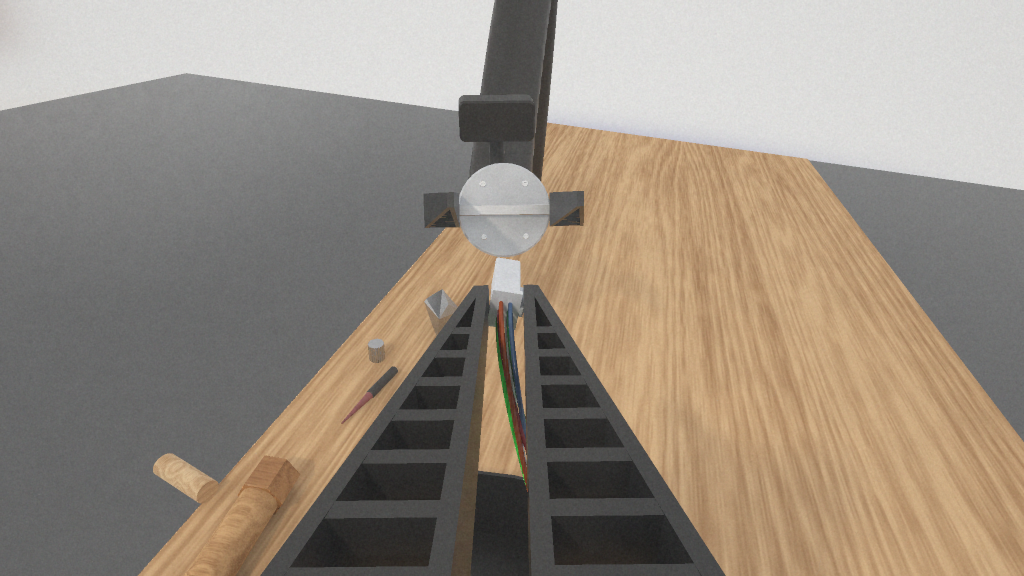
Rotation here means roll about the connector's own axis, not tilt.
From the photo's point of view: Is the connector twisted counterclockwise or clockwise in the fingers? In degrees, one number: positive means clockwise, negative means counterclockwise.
11

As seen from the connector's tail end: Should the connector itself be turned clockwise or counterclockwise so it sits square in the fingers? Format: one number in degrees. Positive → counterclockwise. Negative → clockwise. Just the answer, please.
11

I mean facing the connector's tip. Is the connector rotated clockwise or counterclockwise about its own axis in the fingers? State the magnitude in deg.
11 degrees counterclockwise

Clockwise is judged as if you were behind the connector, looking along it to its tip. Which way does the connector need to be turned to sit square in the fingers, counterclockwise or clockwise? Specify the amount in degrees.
11 degrees counterclockwise
